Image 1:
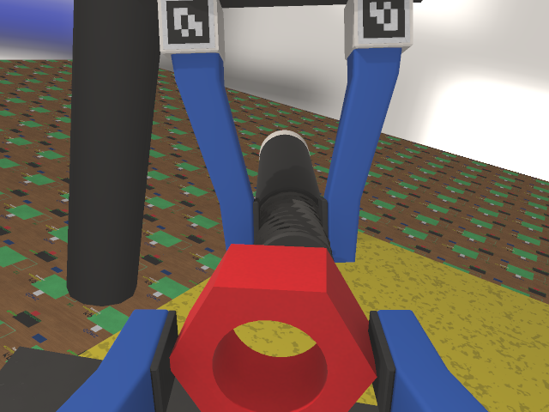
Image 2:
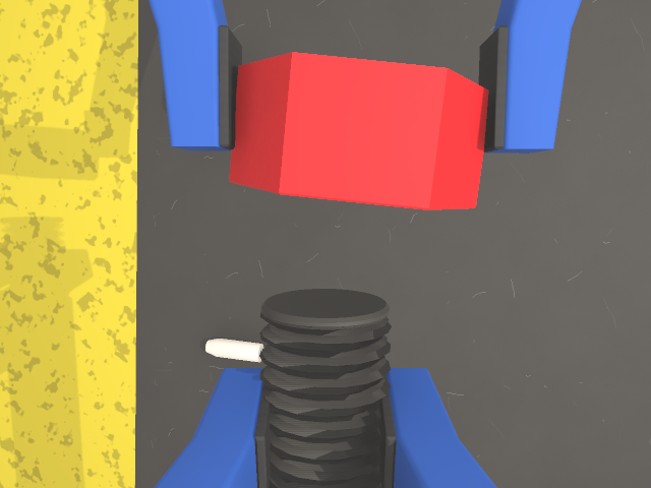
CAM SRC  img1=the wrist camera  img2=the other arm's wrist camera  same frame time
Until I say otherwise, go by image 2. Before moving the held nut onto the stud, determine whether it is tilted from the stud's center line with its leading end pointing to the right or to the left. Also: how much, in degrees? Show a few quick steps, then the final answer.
Leading end at (351,195)
20 mm back along its center line: (364,81)
If it were straight, that would be at (353,80)
The difference has a component of 11.1 px to the right
At about 5.75 px/mm, that's 11.1 / 5.75 = 1.9 mm
Its back end leans asin(1.9 / 20) = 5° that way, so its leading end points to the left
=> 5 deg left
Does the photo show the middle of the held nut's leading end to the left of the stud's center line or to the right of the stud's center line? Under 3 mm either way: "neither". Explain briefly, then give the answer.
Leading end at (351,195), stud at (325,301)
Gap along the axis ≈ 19.0 mm
Pushed straight on, it lands at (350,298)
Its miss has a component of 24.9 px to the right
Scale that way ≈ 5.51 px/mm
Offset = 24.9 / 5.51 = 4.5 mm
=> Right
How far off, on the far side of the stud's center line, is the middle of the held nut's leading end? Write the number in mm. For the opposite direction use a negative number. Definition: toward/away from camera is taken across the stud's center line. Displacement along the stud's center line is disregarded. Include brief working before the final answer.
Image 2: leading end at (351,195), stud at (325,301)
Image 1: leading end at (277,316), stud at (293,271)
Let g be the gap along the axis, d the offset away from image 2's camera, and s the offset to the right in image 2
s ≈ 4.5 mm
In image 2 it looks 19.0 mm out along the axis: 0.97 g + 0.24 d - 0.01 s = 19.0
In image 1 it looks 10.7 mm out along the axis: 0.46 g + 0.89 d - 0.07 s = 10.7
Solving: g = 19.0 mm, d = 2.6 mm
=> 2.6
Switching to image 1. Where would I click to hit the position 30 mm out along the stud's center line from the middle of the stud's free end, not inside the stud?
(298,332)
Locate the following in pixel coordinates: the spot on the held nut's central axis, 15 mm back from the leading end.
(271,354)
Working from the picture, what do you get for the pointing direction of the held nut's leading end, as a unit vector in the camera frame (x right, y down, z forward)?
[0.10, -0.35, 0.93]
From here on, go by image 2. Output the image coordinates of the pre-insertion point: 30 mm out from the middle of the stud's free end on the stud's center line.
(326,132)
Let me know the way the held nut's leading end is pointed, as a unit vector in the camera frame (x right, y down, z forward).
[-0.10, 0.99, 0.14]
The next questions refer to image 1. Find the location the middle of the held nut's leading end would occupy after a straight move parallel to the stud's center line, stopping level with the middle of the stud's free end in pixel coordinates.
(277,279)
